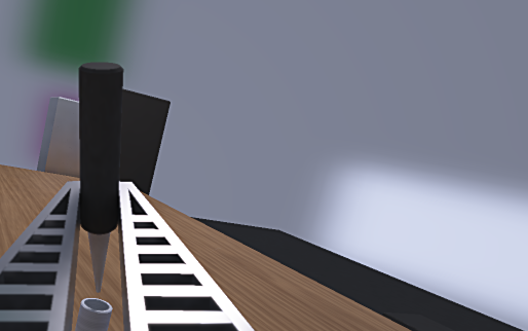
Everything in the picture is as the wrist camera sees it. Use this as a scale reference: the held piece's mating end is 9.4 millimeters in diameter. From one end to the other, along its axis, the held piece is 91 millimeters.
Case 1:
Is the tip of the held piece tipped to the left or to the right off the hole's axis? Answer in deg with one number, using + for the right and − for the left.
9
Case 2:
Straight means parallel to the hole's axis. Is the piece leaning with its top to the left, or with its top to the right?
Top to the left
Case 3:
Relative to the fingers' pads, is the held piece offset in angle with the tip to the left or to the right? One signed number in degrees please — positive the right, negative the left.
0
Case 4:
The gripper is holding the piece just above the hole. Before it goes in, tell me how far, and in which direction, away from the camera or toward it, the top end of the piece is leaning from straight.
20 degrees, toward the camera
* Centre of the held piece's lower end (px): (98, 291)
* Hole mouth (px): (96, 304)
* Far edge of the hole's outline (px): (97, 299)
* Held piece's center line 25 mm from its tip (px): (98, 241)
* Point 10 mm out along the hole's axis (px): (101, 282)
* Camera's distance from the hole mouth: 17.8 cm
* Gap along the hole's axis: 6 mm
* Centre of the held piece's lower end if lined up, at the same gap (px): (99, 292)
